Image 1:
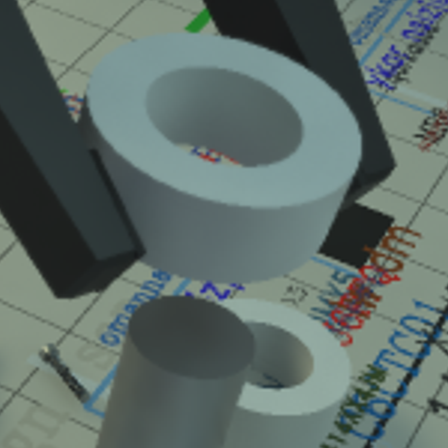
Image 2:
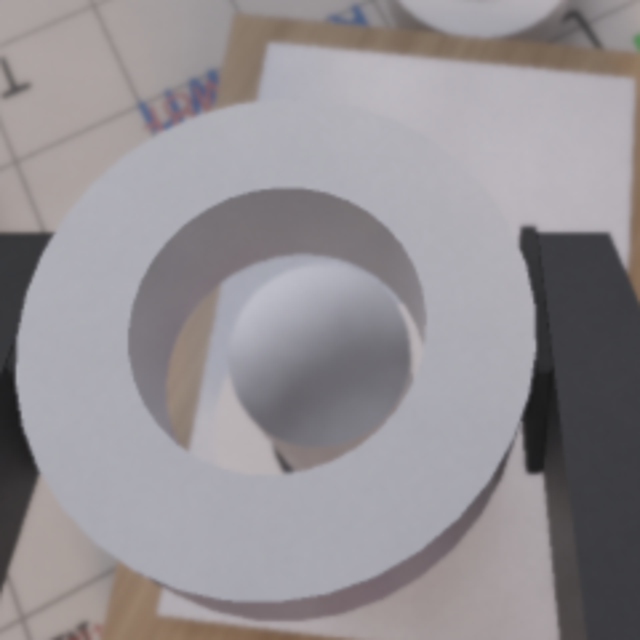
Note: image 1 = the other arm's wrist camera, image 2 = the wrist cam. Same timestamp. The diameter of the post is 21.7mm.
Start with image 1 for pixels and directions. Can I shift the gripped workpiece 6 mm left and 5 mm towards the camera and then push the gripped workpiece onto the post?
Not yet. That move goes the wrong way. Tilt the gripped workpiece's tail end 3.4 deg left and 3.1 deg away from the camera, pivoting on its lower end. Shift the gripped workpiece 6 mm right and 5 mm towards the camera. Then push it straight on.
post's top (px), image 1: [191, 335]
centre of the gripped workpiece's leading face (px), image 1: [195, 193]
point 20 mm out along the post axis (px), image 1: [220, 242]
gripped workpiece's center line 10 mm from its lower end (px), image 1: [213, 144]
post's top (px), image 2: [319, 352]
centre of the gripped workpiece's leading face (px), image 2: [296, 376]
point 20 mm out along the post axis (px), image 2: [302, 309]
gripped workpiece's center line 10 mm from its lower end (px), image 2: [285, 343]
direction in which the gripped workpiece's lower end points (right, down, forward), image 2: [0.00, 0.49, 0.87]
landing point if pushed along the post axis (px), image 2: [319, 419]
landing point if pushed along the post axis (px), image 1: [162, 309]
